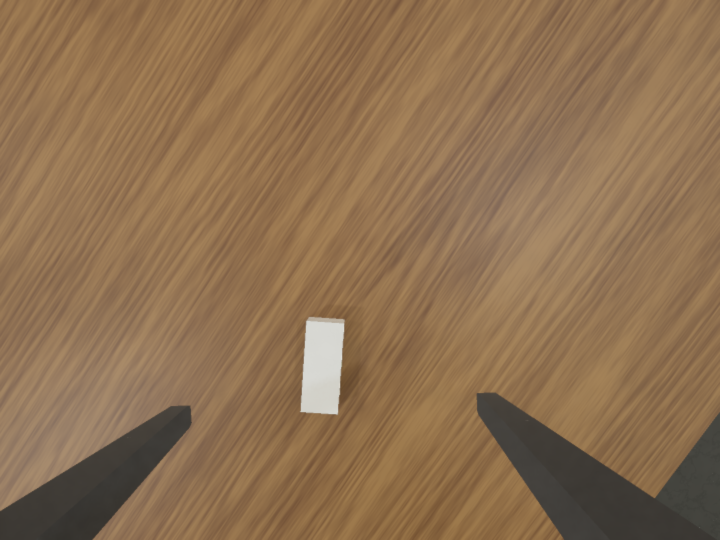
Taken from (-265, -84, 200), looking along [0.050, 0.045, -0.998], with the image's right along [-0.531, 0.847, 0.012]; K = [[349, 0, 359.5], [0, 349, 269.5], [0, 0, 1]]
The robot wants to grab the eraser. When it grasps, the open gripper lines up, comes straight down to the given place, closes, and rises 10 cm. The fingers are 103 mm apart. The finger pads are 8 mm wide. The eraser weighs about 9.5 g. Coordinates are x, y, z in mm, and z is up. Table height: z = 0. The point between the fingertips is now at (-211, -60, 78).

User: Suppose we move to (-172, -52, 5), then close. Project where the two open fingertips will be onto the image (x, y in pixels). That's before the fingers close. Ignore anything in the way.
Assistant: (228, 416) and (407, 408)

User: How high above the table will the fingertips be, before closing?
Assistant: 5 mm

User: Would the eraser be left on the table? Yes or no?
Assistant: Yes

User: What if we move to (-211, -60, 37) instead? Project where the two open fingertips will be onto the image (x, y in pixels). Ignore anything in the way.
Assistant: (231, 373) and (447, 364)
